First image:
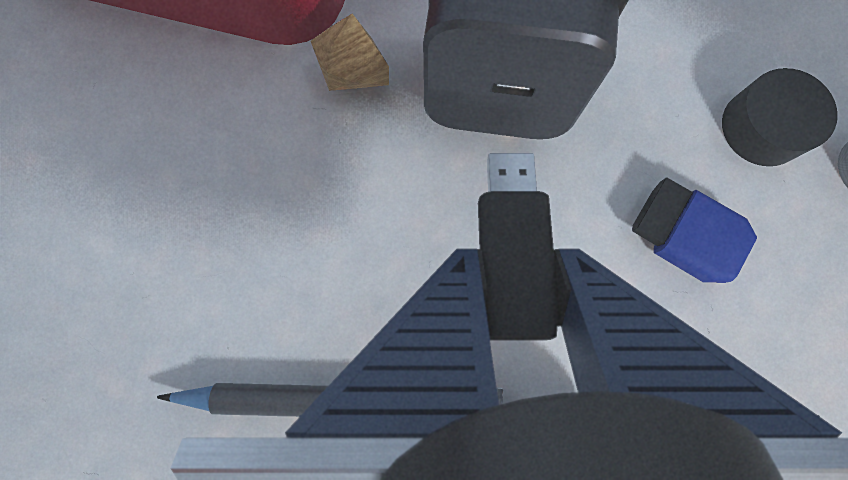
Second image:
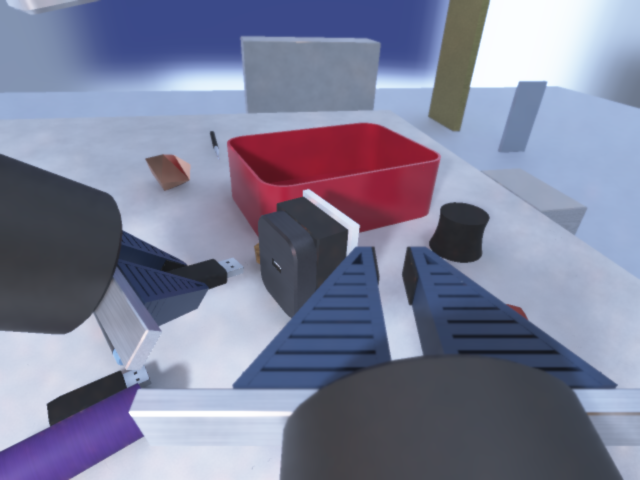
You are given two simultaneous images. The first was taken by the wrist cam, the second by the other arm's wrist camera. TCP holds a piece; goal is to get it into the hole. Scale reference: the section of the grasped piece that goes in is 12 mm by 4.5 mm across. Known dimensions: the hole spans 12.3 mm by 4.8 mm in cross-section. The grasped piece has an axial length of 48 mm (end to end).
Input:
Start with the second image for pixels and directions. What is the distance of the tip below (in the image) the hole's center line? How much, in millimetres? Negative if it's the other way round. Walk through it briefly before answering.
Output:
Tip at (238, 265), hole at (276, 266)
Gap along the axis ≈ 25.2 mm
Pushed straight in, it lands at (276, 252)
Its miss has a component of 12.8 px toward the top of the picture
Scale that way ≈ 1.58 px/mm
Offset = 12.8 / 1.58 = 8.1 mm
Final answer: -8.1

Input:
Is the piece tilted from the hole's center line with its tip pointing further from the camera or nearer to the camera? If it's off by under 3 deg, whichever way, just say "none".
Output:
Further

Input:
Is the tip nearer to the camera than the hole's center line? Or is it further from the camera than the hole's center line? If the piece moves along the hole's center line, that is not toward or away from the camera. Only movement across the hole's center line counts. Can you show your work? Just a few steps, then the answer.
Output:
The second image: tip at (238, 265), hole at (276, 266)
The first image: tip at (510, 156), hole at (512, 90)
Let g be the gap along the axis, d the offset away from the second image's camera, and s the offset downward in the second image
s ≈ -8.1 mm
In the second image it looks 21.0 mm out along the axis: 0.93 g + 0.36 d + 0.01 s = 21.0
In the first image it looks 1.3 mm across the axis (right is positive): -0.84 d + 0.54 s = 1.3
Solving: g = 25.3 mm, d = -6.8 mm
Final answer: Nearer
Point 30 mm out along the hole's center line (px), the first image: (501, 186)
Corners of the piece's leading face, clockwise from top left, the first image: (488, 152), (534, 152), (530, 160), (486, 160)
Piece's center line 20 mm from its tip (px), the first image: (514, 227)
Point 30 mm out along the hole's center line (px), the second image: (232, 281)
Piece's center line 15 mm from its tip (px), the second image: (215, 272)
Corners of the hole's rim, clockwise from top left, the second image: (272, 258), (281, 268), (281, 274), (272, 264)
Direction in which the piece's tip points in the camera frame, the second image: [0.74, -0.23, 0.63]
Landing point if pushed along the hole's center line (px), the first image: (519, 71)

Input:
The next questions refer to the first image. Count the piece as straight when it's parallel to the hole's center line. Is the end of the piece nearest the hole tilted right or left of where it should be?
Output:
left
